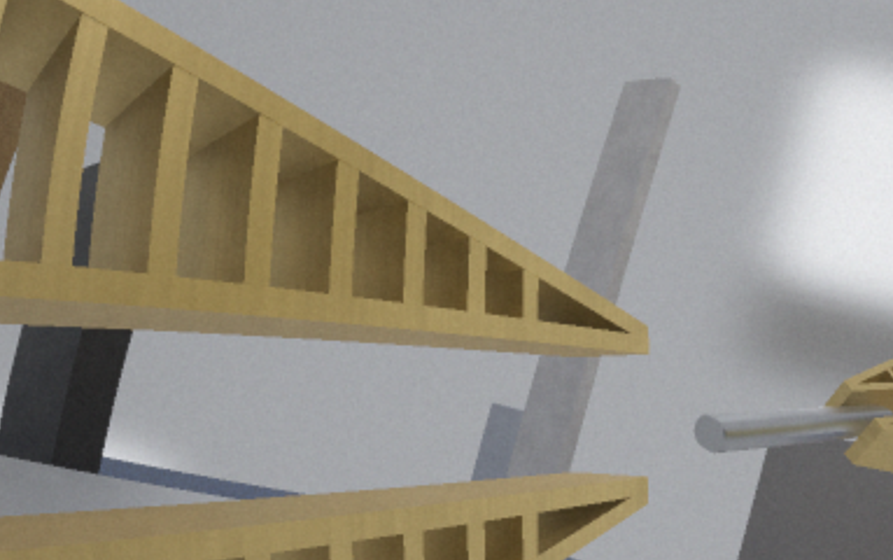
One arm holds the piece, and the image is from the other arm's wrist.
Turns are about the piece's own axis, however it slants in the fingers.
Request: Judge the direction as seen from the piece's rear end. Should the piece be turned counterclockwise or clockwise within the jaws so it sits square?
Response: Counterclockwise

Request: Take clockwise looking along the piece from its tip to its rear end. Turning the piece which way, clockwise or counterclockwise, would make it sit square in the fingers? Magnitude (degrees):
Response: 25° clockwise
